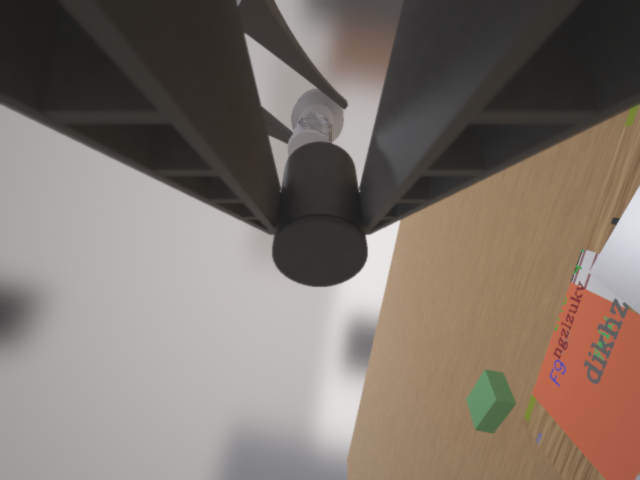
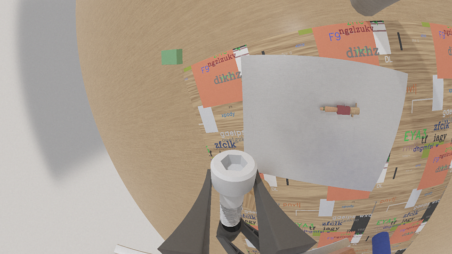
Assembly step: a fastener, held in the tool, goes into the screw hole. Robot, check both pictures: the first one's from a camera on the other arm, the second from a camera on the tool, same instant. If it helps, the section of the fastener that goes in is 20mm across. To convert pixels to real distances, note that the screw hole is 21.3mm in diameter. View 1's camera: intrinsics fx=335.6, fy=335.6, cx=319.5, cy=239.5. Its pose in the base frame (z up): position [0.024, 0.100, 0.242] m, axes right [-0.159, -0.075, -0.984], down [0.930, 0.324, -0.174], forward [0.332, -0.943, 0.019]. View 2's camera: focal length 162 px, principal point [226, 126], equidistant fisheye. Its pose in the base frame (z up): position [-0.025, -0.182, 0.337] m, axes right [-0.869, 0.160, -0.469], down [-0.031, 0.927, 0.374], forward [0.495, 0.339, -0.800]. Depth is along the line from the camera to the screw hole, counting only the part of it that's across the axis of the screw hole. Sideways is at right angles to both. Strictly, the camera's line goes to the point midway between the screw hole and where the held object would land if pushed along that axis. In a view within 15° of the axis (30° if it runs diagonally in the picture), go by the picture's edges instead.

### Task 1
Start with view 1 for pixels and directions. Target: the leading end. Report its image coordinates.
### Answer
[308, 152]

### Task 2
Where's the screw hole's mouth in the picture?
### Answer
[320, 175]

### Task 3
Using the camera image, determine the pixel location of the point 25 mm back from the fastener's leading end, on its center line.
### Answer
[312, 136]

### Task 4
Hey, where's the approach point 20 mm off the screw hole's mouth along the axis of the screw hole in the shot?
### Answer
[320, 150]

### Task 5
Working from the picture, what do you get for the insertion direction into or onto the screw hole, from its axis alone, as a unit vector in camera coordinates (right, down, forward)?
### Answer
[0.00, 0.67, -0.75]

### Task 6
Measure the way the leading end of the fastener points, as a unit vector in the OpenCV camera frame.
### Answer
[-0.06, 0.54, -0.84]

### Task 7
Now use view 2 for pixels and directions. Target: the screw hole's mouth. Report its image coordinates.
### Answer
[231, 223]

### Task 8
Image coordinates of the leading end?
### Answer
[230, 218]

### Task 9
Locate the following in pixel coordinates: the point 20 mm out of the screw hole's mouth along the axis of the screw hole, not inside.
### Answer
[234, 217]

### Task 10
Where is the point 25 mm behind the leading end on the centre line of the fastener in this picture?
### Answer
[231, 205]

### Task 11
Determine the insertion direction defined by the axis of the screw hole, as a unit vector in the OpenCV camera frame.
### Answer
[-0.12, 0.79, 0.60]

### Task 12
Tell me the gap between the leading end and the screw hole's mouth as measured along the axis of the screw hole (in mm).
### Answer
23.2

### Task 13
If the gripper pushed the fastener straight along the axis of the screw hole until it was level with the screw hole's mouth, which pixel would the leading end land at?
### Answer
[227, 225]

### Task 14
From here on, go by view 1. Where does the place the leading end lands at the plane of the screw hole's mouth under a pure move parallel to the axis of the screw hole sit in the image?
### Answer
[307, 180]

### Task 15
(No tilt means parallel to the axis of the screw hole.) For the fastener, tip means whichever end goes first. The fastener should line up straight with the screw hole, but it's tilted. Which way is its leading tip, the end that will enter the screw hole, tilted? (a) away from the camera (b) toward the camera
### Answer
b

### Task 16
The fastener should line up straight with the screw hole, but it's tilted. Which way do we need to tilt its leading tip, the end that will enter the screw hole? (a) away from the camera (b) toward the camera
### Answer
a

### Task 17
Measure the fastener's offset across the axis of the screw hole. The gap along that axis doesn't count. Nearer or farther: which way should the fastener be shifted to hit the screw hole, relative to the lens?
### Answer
Nearer

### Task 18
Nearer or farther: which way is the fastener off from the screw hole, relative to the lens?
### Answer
Farther

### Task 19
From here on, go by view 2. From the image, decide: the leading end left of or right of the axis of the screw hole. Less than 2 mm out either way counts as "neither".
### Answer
left

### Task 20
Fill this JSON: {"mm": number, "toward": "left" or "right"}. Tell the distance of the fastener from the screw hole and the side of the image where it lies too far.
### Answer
{"mm": 3.6, "toward": "left"}

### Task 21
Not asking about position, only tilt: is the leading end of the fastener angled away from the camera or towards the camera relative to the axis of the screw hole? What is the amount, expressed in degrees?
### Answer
5.5° towards

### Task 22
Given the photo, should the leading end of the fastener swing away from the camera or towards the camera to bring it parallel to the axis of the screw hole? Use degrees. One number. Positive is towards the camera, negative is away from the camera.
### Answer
-5.5
